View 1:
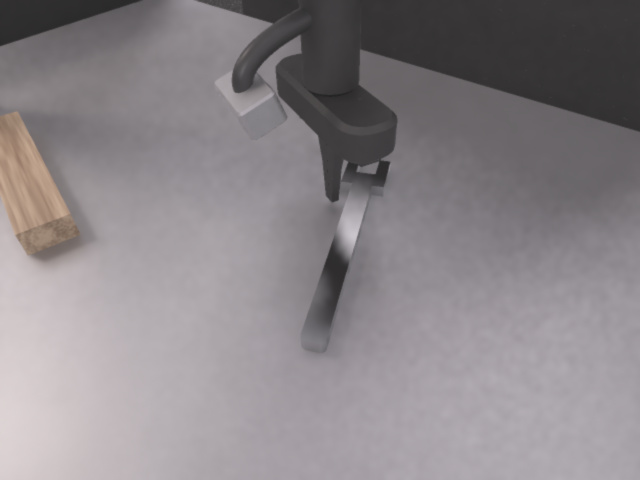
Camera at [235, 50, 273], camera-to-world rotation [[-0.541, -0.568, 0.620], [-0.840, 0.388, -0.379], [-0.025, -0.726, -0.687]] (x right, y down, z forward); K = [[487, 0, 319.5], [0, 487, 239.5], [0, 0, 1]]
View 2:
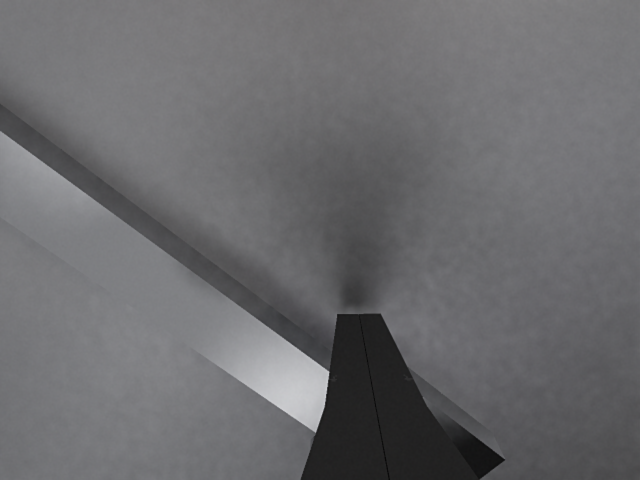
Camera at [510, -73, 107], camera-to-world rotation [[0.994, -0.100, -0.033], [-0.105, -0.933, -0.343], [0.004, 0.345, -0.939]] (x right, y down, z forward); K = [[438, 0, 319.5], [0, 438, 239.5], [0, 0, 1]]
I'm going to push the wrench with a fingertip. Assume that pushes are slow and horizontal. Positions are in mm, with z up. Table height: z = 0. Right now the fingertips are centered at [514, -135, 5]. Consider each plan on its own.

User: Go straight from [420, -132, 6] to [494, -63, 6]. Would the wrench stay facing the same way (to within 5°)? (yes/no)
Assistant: no

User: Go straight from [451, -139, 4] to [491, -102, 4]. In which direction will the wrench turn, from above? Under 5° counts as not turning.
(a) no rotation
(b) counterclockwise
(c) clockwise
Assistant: c

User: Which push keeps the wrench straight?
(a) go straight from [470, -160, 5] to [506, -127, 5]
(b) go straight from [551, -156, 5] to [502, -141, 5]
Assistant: (b)
